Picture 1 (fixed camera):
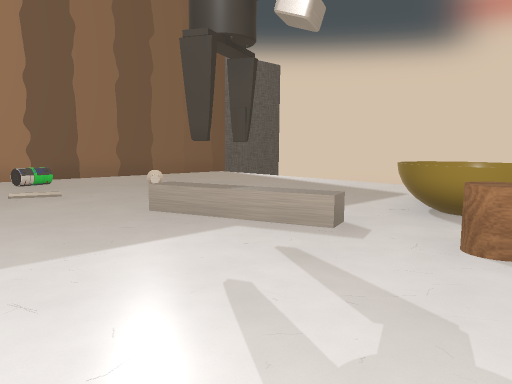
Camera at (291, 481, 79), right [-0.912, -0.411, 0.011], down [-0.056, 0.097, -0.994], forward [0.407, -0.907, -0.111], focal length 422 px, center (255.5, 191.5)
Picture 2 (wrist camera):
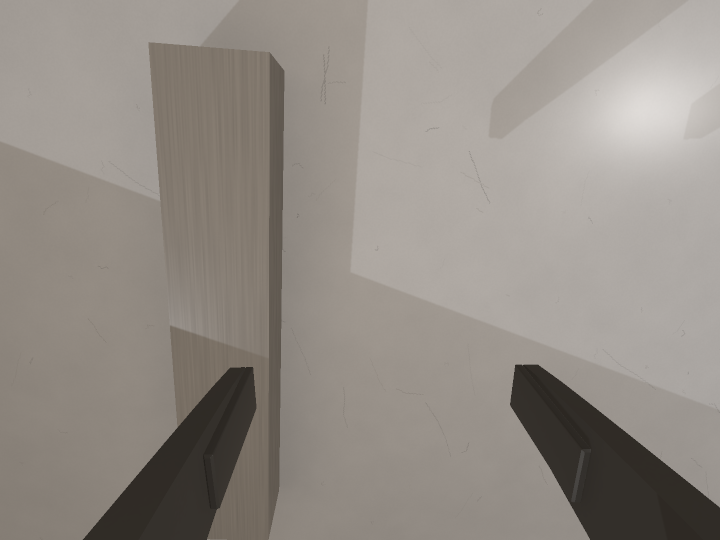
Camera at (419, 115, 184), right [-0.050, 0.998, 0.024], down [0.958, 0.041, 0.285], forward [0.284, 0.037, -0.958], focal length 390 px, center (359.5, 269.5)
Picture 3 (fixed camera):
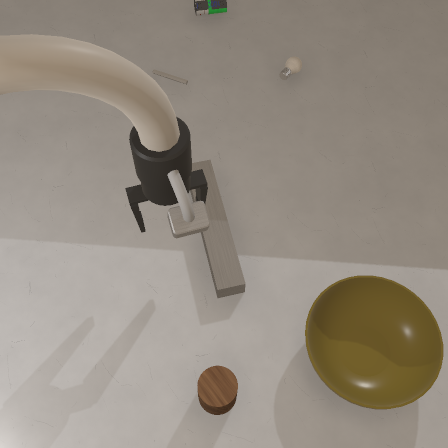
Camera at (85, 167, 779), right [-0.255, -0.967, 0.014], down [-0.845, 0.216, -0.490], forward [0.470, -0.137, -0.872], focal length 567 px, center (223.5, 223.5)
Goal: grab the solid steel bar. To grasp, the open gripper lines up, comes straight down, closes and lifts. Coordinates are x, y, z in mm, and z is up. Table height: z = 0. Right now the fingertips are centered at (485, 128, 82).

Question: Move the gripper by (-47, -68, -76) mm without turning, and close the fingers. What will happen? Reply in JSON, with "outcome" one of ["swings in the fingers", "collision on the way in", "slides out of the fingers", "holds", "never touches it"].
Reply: {"outcome": "swings in the fingers"}
